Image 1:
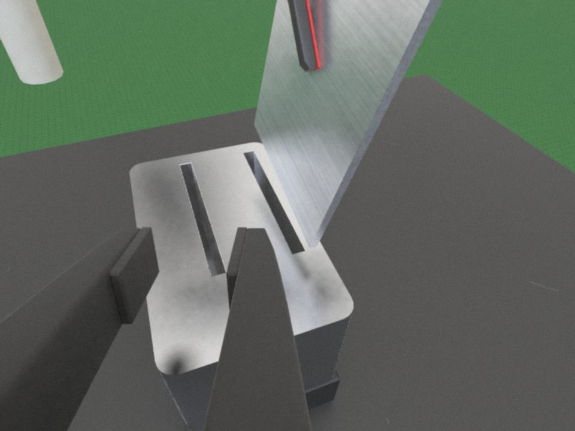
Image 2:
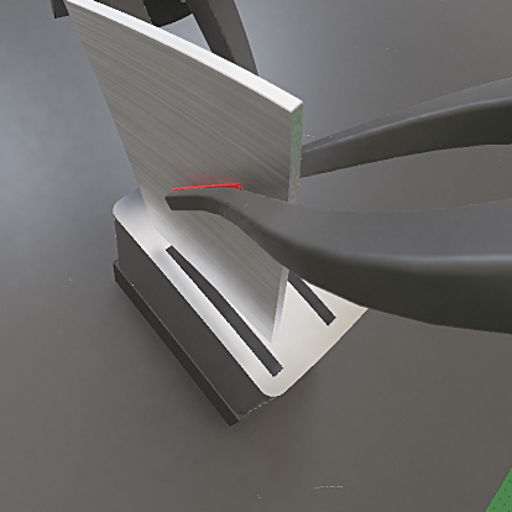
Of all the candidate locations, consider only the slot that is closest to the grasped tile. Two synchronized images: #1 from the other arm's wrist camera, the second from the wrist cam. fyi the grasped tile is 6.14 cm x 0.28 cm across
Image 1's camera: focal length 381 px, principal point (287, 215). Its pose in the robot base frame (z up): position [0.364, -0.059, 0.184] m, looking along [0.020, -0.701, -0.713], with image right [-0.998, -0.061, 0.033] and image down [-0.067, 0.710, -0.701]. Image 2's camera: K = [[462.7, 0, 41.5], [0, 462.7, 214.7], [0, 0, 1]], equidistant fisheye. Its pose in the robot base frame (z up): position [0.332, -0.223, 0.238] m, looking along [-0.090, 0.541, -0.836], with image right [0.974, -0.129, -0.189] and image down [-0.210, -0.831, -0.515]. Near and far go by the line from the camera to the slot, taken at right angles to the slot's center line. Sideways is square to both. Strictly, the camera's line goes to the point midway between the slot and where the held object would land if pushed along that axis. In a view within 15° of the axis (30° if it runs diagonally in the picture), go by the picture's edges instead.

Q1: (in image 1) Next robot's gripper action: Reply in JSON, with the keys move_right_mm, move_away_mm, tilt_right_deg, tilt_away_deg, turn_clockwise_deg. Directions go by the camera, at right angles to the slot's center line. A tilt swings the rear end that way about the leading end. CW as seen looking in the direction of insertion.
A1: {"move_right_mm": -4.4, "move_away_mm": 6.7, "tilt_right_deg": -10, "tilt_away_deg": 7, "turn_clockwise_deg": 1}

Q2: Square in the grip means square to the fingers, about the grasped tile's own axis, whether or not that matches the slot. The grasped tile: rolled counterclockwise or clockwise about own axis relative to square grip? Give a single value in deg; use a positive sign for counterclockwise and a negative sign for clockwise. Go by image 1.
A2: 0
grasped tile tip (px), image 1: (281, 179)
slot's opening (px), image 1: (270, 195)
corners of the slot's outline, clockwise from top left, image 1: (243, 152), (253, 150), (305, 250), (292, 254)
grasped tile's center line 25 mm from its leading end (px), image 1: (297, 127)
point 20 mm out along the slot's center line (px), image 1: (270, 156)
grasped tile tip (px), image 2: (211, 278)
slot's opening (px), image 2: (223, 306)
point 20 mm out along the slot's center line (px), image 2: (233, 286)
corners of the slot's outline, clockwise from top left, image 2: (165, 249), (175, 242), (284, 368), (273, 377)
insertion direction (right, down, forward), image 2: [0.19, 0.51, 0.84]
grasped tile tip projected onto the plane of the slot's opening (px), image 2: (206, 294)
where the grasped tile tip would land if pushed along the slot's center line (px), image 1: (281, 206)
